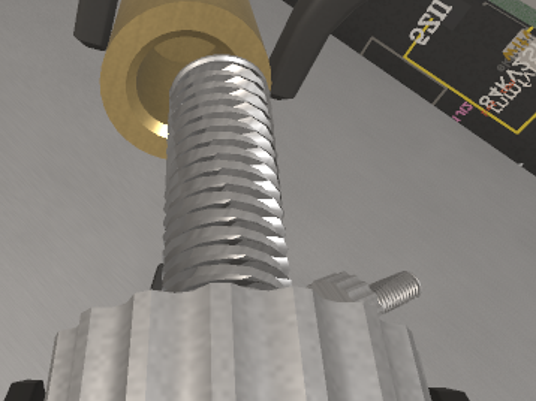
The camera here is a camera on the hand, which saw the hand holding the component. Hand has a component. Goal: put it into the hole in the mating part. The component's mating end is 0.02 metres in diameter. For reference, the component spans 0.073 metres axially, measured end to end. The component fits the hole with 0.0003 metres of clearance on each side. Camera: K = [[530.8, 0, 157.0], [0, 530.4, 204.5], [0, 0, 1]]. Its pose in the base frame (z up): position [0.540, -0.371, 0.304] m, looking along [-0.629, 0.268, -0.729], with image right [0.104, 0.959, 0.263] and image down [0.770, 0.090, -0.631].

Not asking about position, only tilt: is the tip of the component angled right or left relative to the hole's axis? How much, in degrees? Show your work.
Tip at (218, 92)
50 mm back along its center line: (226, 326)
If it were straight, that would be at (241, 267)
The difference has a component of 15.6 px left
At about 7.51 px/mm, that's 15.6 / 7.51 = 2.1 mm
Its back end leans asin(2.1 / 50) = 2° that way, so its tip points right
Answer: right, 2°

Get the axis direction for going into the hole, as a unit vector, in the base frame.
[-0.96, 0.19, -0.19]

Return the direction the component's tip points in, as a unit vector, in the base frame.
[-0.99, 0.13, 0.08]

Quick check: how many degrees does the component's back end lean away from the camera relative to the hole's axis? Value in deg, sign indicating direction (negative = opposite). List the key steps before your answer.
Tip at (218, 92)
50 mm back along its center line: (226, 326)
If it were straight, that would be at (241, 267)
The difference has a component of 68.9 px away from the camera
At about 5.11 px/mm, that's 68.9 / 5.11 = 13.5 mm
Its back end leans asin(13.5 / 50) = 16° that way, so its tip points toward the camera
Answer: 16

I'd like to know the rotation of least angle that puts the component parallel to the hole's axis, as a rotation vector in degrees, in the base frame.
[-2, -15, -4]

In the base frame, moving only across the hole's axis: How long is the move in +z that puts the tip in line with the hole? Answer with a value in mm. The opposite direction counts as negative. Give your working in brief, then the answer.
Move right ≈ -6.8 mm, along [0.11, 0.92, 0.38]
Move away from the camera ≈ 0.4 mm, along [0.24, 0.34, -0.91]
z: -6.8 × 0.38 + 0.4 × -0.91 = -2.9 mm
Answer: -2.9

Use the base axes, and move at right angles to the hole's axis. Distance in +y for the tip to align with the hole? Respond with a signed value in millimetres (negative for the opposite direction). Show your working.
Move right ≈ -6.8 mm, along [0.11, 0.92, 0.38]
Move away from the camera ≈ 0.4 mm, along [0.24, 0.34, -0.91]
y: -6.8 × 0.92 + 0.4 × 0.34 = -6.1 mm
Answer: -6.1
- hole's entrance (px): (184, 89)
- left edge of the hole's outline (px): (135, 93)
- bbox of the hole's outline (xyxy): [135, 40, 234, 132]
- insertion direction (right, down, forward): [0.04, -0.61, 0.79]
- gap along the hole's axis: 3.7 mm
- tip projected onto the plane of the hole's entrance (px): (217, 84)
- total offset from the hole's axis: 6.8 mm
